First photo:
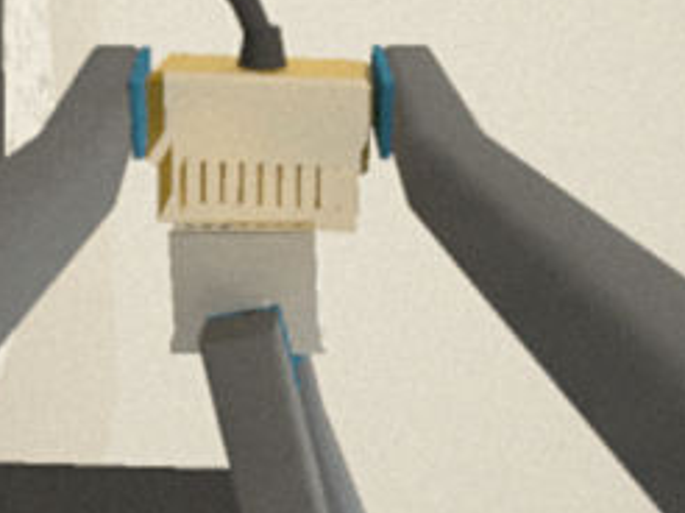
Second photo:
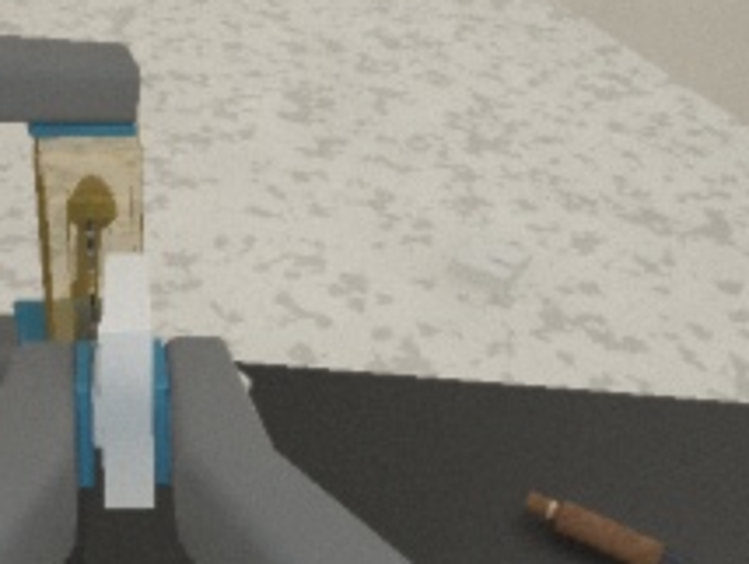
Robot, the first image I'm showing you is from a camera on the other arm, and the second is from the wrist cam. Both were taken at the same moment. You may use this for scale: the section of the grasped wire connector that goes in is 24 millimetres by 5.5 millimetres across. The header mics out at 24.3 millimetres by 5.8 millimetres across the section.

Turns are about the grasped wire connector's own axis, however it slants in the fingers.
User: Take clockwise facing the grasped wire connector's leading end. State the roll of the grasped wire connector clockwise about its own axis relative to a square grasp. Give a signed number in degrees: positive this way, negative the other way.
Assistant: 0
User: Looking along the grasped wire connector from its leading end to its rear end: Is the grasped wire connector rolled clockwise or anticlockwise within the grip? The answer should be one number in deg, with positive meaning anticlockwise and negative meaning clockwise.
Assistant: 0
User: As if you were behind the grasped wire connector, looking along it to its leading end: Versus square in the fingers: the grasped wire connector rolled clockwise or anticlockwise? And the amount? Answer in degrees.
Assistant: 0 degrees
